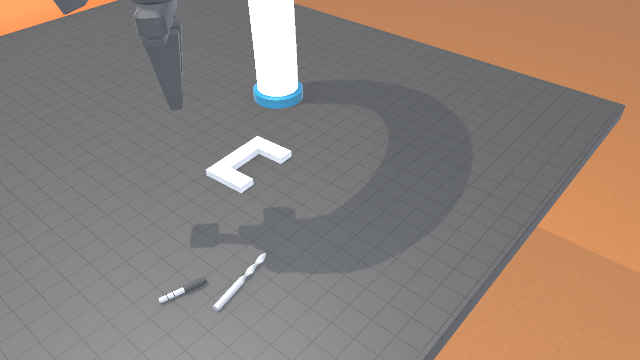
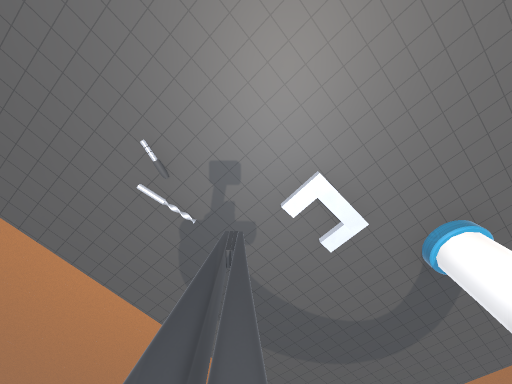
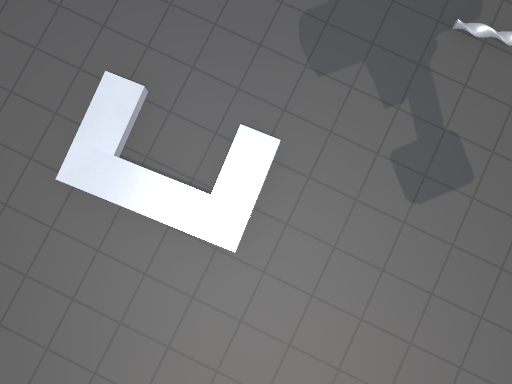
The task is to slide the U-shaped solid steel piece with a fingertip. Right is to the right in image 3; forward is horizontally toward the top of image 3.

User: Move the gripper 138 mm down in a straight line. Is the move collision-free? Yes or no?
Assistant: Yes
